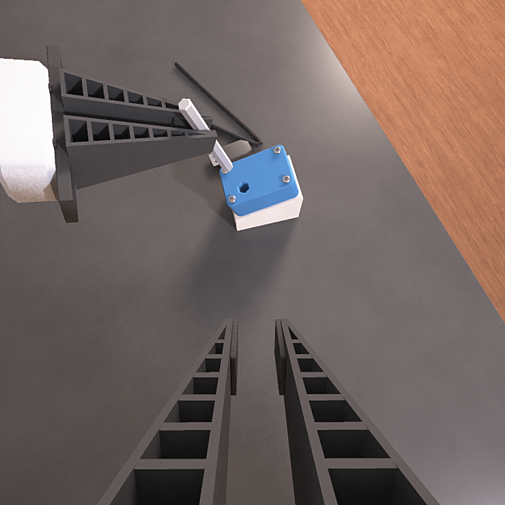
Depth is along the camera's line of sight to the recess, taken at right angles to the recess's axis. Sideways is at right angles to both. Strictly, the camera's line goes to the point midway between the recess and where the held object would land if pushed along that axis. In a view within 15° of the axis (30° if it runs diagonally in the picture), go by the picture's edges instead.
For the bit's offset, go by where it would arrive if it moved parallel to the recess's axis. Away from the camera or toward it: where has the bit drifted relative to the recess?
Away from it
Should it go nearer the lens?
Yes
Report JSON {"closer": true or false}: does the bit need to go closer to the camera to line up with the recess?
{"closer": true}
